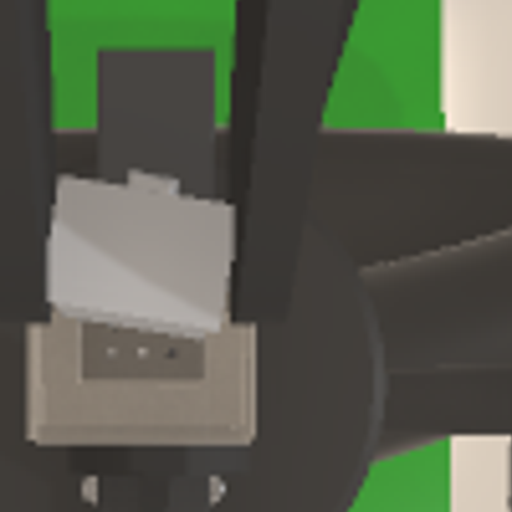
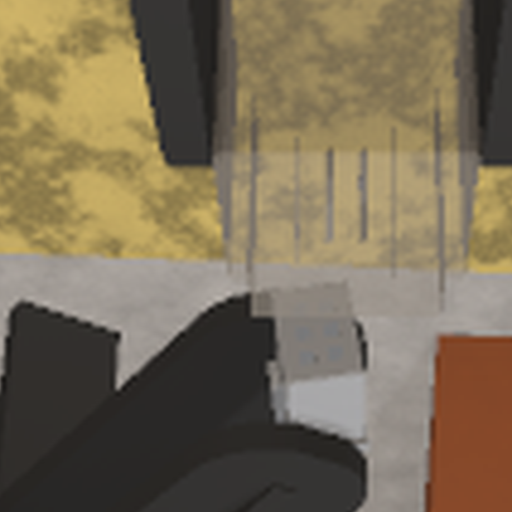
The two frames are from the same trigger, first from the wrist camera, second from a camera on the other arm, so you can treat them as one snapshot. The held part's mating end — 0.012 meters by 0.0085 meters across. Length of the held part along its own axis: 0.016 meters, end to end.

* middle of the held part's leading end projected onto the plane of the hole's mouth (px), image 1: (141, 302)
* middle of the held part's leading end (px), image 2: (317, 331)
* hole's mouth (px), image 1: (142, 335)
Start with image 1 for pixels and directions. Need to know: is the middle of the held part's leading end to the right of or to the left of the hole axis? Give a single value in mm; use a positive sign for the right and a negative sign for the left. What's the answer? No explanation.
-0.1
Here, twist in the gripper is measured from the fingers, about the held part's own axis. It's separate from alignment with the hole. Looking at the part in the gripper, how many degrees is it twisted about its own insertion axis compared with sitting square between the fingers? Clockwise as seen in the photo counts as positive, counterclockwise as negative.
9°
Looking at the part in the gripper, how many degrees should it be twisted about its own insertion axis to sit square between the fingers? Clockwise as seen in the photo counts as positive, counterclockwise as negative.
-9°
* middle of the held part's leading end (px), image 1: (141, 277)
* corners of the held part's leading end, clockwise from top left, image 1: (79, 214), (219, 238), (202, 340), (63, 316)
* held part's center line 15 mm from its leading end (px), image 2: (321, 401)
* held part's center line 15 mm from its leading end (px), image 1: (140, 255)
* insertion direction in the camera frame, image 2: [0.00, -0.42, -0.91]
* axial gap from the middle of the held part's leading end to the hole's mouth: 18.9 mm
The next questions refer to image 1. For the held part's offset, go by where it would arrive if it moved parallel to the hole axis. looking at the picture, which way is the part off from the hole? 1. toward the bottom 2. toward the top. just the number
2
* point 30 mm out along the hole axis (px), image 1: (142, 301)
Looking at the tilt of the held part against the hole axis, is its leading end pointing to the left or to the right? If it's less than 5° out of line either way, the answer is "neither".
neither
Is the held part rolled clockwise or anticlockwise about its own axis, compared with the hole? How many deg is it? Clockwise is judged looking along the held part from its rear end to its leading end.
clockwise, 9°
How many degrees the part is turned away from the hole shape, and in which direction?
9° clockwise
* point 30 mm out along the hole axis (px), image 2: (346, 385)
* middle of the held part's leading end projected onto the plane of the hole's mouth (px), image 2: (313, 221)
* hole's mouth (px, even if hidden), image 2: (346, 222)
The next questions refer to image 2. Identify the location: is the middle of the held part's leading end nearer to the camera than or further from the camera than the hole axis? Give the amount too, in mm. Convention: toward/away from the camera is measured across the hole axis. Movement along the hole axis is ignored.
further, 0.2 mm
